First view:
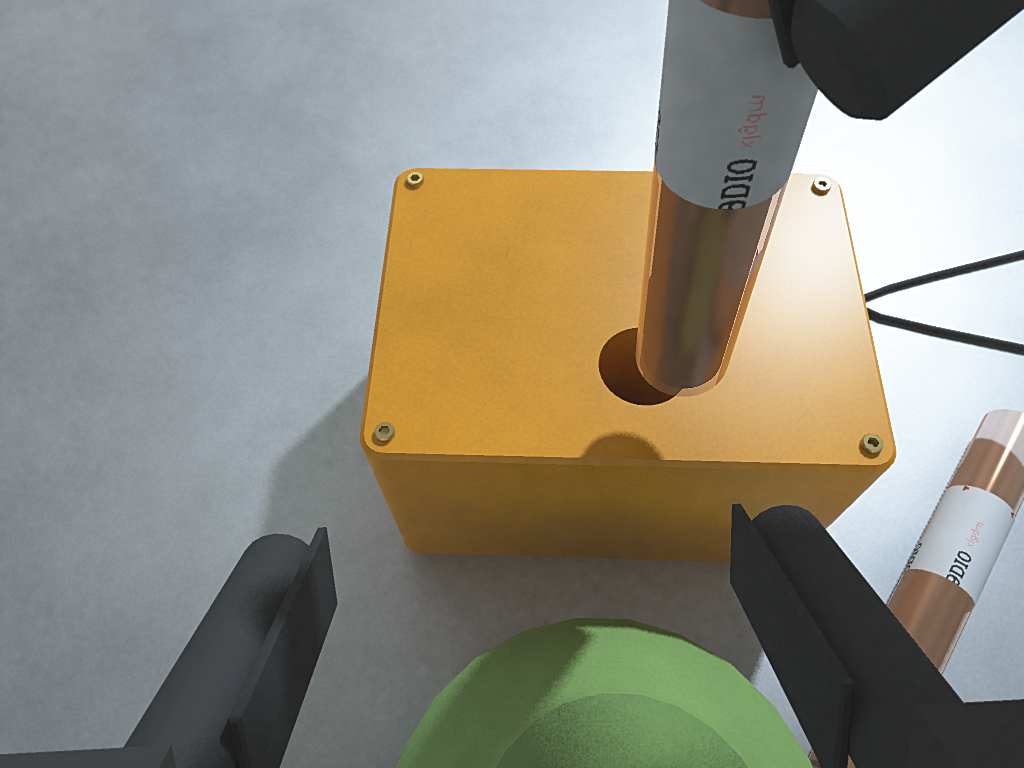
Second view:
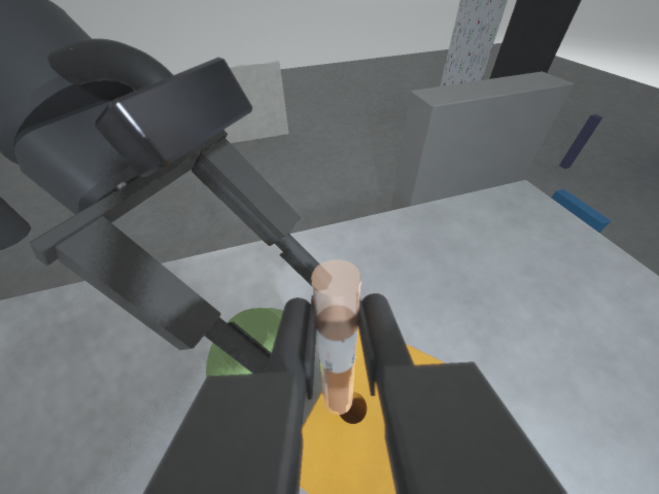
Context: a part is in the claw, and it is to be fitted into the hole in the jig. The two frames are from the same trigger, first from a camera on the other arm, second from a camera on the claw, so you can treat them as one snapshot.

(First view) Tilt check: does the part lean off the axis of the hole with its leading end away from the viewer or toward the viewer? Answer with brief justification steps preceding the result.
If it were straight, the part would be seen about 32° from end-on
It's seen about 28° from end-on
Its top leans 32 - 28 = 4° toward the viewer, so its leading end points away from the viewer
Answer: away
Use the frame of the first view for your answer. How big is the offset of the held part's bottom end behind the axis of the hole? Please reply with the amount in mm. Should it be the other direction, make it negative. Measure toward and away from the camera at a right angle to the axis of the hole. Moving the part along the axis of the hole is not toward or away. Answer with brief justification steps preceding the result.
The first view: leading end at [681, 357], hole at [643, 365]
The second view: leading end at [338, 399], hole at [352, 407]
Let g be the gap along the axis, d the offset away from the first view's camera, and s the offset to the right in the first view
s ≈ 6.8 mm
In the first view it looks 3.2 mm out along the axis: 0.51 g + 0.86 d - 0.03 s = 3.2
In the second view it looks 2.4 mm out along the axis: 0.24 g - 0.56 d - 0.79 s = 2.4
Solving: g = 17.5 mm, d = -6.4 mm
Answer: -6.4
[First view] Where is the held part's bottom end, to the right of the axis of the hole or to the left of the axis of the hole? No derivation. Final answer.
right
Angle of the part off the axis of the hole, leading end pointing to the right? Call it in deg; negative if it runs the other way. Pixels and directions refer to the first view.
+3
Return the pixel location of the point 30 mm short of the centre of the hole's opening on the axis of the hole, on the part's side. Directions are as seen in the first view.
[664, 283]
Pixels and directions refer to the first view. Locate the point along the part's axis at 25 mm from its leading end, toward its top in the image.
[696, 286]
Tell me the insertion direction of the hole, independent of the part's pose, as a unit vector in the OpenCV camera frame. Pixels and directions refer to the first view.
[0.02, 0.48, 0.88]
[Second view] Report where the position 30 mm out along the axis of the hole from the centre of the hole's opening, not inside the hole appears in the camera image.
[354, 393]
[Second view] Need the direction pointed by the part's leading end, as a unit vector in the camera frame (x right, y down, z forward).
[0.03, 0.74, 0.67]
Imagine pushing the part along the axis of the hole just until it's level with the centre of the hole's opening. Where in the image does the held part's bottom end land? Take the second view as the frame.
[338, 407]
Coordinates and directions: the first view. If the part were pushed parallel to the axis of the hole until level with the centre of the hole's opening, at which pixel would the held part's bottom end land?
[667, 399]
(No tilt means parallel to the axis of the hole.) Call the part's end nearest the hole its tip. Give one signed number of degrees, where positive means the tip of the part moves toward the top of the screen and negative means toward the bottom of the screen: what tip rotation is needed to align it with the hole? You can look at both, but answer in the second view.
5
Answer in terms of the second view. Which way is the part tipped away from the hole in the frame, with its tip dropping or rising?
dropping
